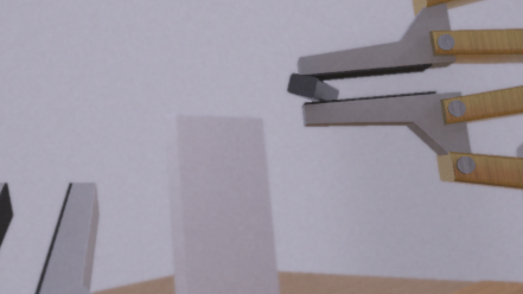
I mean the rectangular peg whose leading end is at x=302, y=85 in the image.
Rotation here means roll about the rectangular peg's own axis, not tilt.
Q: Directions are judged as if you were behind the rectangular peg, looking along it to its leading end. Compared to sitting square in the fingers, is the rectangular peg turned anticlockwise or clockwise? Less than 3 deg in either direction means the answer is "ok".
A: anticlockwise

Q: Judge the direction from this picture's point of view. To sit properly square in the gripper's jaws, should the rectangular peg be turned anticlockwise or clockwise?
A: anticlockwise
